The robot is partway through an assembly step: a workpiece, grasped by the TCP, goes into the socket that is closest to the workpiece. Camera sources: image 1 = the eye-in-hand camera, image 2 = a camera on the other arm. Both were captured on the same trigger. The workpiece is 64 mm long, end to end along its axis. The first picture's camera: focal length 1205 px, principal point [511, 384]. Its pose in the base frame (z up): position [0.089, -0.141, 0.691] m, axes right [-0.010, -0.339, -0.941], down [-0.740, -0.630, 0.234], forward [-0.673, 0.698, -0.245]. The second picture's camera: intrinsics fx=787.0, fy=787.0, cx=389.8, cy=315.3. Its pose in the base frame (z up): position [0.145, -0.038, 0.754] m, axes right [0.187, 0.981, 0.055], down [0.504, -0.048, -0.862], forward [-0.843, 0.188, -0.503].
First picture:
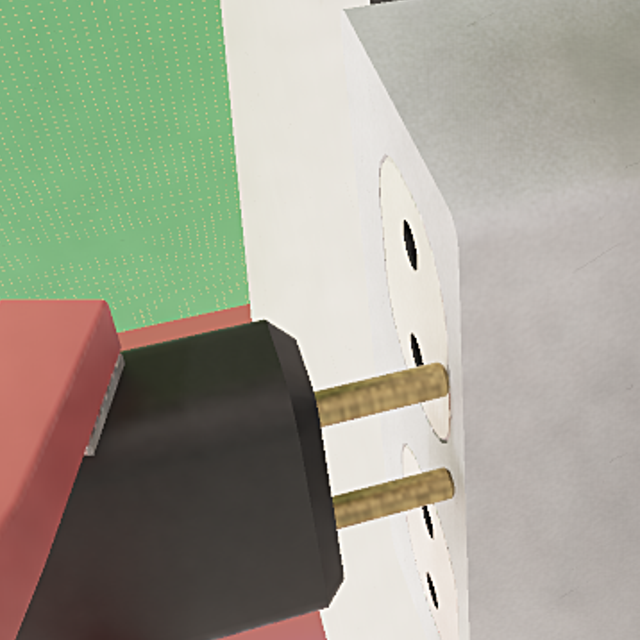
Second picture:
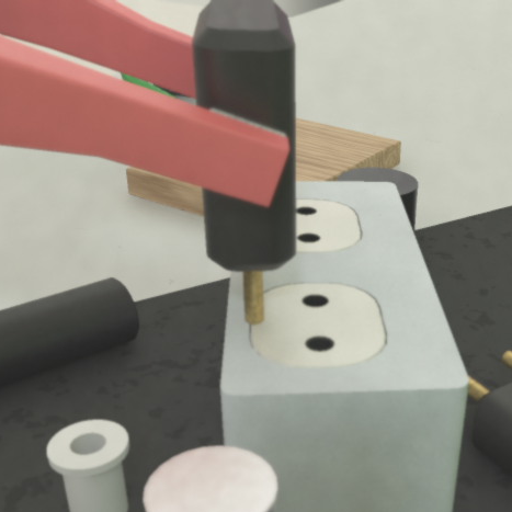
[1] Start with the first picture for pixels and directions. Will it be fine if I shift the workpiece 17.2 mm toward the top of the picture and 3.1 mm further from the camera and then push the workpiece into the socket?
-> Yes. It's already straight, so go ahead.
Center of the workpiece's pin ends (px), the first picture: [448, 432]
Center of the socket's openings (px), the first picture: [413, 303]
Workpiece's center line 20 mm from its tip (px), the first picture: [294, 471]
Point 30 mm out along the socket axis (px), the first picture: [180, 356]
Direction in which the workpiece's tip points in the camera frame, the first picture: [0.94, -0.23, 0.24]
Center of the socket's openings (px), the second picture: [317, 321]
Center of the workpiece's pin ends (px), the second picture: [254, 300]
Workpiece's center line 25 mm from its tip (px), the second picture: [250, 200]
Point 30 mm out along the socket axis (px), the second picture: [318, 197]
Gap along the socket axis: 0.1 mm
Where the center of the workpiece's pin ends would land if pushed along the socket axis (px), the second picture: [254, 301]
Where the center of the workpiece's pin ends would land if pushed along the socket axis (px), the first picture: [449, 431]
